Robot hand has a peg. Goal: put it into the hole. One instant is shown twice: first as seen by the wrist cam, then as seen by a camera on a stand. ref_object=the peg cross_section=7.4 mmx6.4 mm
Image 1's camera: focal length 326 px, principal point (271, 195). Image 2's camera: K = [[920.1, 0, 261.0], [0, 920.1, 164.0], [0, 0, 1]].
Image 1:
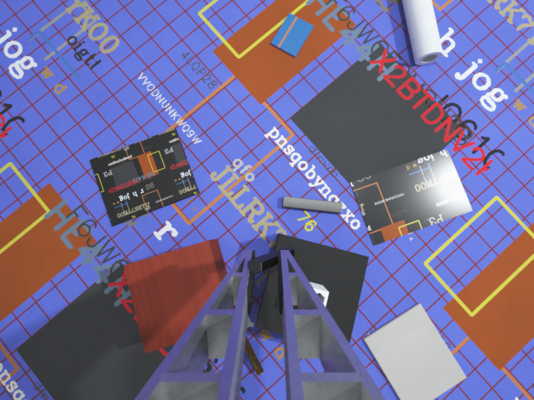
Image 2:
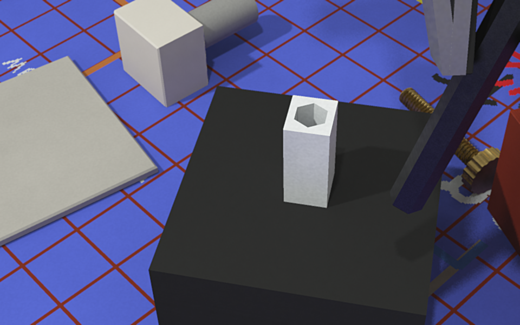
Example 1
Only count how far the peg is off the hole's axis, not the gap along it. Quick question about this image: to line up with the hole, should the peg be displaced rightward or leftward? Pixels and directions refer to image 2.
It should be displaced leftward.
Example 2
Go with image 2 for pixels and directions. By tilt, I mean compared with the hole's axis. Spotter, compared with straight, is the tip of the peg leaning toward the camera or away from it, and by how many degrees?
Toward the camera, 5°
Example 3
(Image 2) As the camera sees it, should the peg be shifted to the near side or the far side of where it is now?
the far side
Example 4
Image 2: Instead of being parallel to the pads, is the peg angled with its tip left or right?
left
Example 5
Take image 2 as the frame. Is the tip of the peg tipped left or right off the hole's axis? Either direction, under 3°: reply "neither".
left
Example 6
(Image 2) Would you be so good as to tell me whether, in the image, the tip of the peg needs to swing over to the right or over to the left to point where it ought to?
It needs to swing 17° over to the right.
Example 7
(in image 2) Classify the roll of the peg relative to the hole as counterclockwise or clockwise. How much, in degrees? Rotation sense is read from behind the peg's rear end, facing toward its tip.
14° counterclockwise
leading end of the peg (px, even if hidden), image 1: (289, 252)
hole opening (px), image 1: (318, 299)
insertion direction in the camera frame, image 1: [0.00, 0.11, 0.99]
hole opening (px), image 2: (310, 115)
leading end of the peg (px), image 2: (404, 202)
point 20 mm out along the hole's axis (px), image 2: (312, 46)
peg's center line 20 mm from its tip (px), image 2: (443, 132)
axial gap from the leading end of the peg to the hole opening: 1.0 mm
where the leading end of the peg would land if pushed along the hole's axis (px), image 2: (404, 205)
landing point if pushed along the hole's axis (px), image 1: (289, 252)
